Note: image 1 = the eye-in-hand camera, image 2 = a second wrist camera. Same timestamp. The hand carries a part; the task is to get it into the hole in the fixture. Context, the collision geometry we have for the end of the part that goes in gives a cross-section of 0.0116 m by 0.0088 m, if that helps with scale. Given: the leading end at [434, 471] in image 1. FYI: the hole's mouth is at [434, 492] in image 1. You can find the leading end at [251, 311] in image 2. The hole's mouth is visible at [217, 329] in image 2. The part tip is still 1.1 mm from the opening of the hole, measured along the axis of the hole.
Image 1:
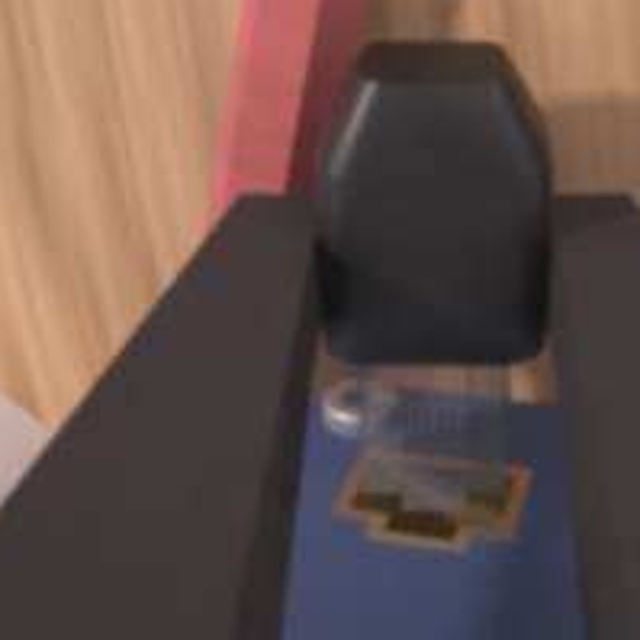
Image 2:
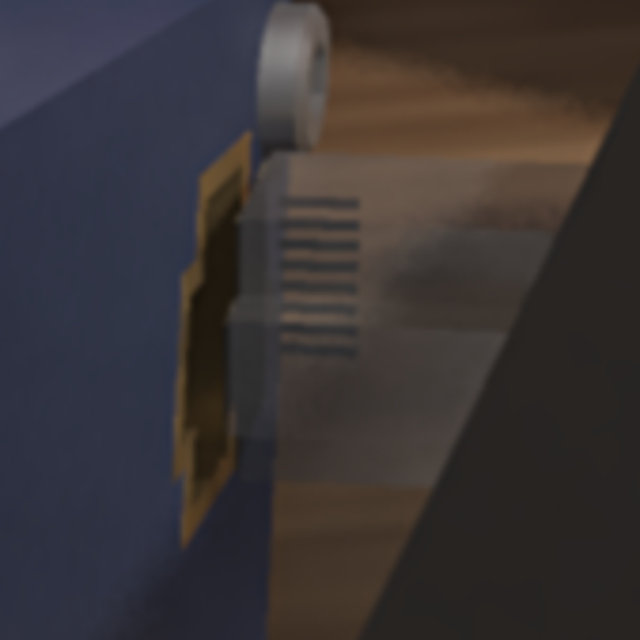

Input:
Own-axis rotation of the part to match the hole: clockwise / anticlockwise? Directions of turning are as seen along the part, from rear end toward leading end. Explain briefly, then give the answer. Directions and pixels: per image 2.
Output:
Across its leading end, its midline runs from [250, 436] to [251, 184]
Matched to the hole, that would run from [244, 449] to [257, 174]
So it's rolled about 13° anticlockwise
=> Clockwise

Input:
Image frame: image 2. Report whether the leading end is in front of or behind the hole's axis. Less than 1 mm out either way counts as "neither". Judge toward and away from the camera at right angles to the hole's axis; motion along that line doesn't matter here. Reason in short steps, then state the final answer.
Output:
Image 2: leading end at [251, 311], hole at [217, 329]
Image 1: leading end at [434, 471], hole at [434, 492]
Let g be the gap along the axis, d the offset away from image 2's camera, and s the offset downward in image 2
s ≈ -0.8 mm
In image 2 it looks 1.3 mm out along the axis: 0.98 g + 0.2 d = 1.3
In image 1 it looks 0.0 mm across the axis (right is positive): 0.48 d + 0.88 s = 0.0
Solving: g = 1.0 mm, d = 1.5 mm
=> Behind

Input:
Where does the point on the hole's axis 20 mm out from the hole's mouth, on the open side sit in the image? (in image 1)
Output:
[434, 287]

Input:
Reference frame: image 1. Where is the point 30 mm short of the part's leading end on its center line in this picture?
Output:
[434, 146]

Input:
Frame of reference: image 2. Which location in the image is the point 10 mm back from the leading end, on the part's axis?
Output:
[486, 321]

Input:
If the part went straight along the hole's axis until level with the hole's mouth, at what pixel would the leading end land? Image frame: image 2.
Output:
[225, 310]

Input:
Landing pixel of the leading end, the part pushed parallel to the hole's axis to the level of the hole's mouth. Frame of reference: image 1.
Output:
[434, 481]

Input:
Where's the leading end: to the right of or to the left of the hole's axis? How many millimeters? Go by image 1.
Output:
0.0 mm
